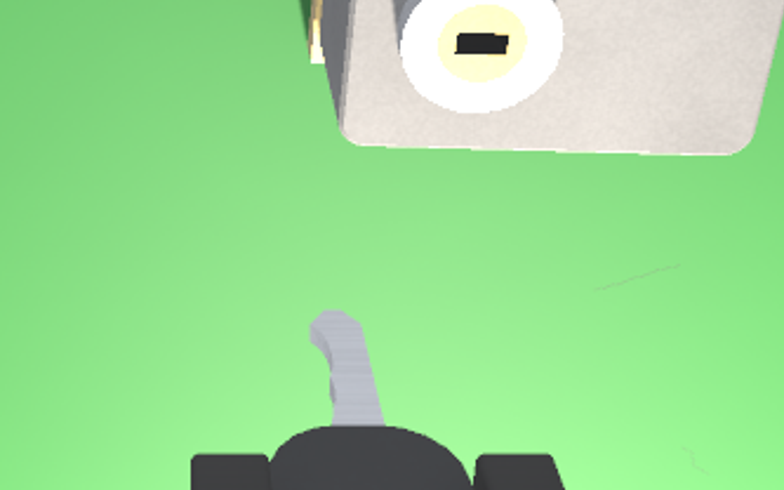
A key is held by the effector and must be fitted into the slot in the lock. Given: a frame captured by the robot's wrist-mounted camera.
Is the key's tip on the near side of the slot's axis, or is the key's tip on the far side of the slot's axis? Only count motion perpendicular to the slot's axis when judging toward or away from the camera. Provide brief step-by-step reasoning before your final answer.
Leading end at (331, 317), slot at (482, 43)
Gap along the axis ≈ 28.5 mm
Pushed straight in, it lands at (309, 191)
Its miss has a component of 98.0 px to the far side
Scale that way ≈ 5.9 px/mm
Offset = 98.0 / 5.9 = 16.6 mm
Answer: Far side

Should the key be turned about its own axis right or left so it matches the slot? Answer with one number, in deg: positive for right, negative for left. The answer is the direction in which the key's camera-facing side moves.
1

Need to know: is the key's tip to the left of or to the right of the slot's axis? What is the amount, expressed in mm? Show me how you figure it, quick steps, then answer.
Leading end at (331, 317), slot at (482, 43)
Gap along the axis ≈ 28.5 mm
Pushed straight in, it lands at (309, 191)
Its miss has a component of 207.2 px left
Scale that way ≈ 7.01 px/mm
Offset = 207.2 / 7.01 = 29.6 mm
Answer: Left, 29.6 mm

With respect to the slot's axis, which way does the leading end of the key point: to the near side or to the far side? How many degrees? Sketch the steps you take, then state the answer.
Leading end at (331, 317)
20 mm back along its center line: (354, 424)
If it were straight, that would be at (351, 429)
The difference has a component of 4.1 px to the near side
At about 6.6 px/mm, that's 4.1 / 6.6 = 0.6 mm
Its back end leans asin(0.6 / 20) = 2° that way, so its leading end points to the far side
Answer: Far side, 2°

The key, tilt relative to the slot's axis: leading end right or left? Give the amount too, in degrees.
Left, 1°
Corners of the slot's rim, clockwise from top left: (457, 32), (509, 33), (506, 55), (454, 53)
